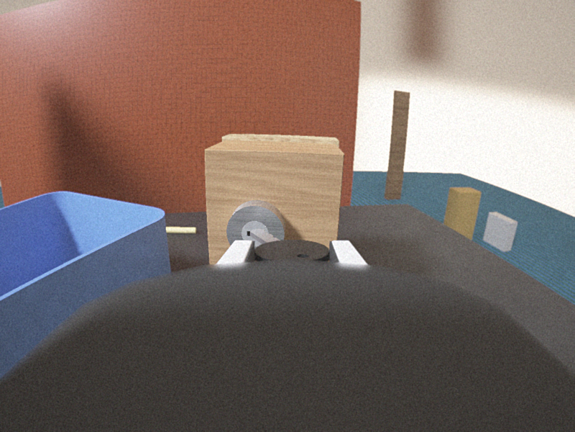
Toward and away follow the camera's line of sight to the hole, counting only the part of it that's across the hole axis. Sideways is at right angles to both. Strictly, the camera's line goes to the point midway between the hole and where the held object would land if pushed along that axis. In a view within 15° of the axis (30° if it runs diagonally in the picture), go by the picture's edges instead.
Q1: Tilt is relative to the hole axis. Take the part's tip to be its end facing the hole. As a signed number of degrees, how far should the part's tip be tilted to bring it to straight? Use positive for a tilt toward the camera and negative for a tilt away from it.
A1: +18°
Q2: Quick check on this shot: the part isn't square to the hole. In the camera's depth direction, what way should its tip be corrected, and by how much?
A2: Toward the camera, 18°
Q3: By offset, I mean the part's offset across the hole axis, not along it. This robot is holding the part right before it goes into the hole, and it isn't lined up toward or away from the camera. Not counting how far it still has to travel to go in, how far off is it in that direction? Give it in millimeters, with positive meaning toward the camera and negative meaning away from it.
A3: +5.7 mm
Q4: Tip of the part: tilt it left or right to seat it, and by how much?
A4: Right by 24°
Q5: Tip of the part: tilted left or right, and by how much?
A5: Left by 24°
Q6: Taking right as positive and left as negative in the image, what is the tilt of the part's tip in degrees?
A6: -24°
